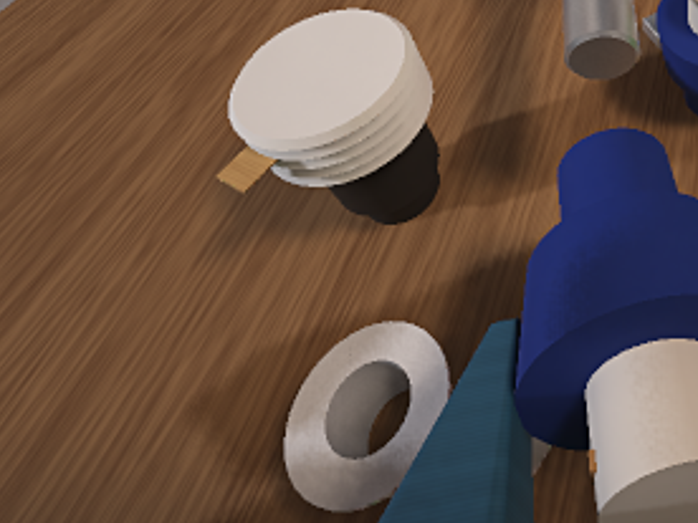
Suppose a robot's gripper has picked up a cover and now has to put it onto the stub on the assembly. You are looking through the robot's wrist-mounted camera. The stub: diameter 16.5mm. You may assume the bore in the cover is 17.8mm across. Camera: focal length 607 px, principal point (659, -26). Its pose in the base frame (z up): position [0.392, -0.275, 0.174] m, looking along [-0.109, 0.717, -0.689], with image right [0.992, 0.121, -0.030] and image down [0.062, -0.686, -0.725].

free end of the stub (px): (602, 59)
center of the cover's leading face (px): (613, 168)
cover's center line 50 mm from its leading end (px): (671, 470)
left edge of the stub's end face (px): (568, 62)
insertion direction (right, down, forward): [-0.13, -0.68, 0.72]
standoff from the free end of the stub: 22 mm
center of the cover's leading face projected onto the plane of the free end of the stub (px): (605, 79)

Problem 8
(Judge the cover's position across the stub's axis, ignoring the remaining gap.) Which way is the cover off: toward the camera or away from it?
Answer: Away from the camera, 7 mm.

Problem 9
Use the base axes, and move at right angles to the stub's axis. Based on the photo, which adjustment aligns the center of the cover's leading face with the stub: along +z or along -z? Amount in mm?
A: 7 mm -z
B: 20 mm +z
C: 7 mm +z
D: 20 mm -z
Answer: C

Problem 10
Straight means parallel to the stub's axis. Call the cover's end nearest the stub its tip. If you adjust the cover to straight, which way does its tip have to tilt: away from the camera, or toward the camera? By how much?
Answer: Toward the camera, 13 degrees

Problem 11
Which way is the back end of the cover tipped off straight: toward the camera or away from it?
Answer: The back end is tipped toward the camera.

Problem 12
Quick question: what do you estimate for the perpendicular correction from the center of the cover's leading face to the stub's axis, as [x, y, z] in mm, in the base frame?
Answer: [0.1, 0.0, 7.1]

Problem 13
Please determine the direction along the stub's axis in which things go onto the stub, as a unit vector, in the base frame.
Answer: [-0.25, 0.97, 0.00]

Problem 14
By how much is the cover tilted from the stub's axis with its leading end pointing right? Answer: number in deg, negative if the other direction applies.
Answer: -5

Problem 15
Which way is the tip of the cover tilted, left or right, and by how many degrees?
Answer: Left, 5 degrees

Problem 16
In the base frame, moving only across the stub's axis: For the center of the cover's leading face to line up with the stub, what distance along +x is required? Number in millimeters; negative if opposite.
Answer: 0
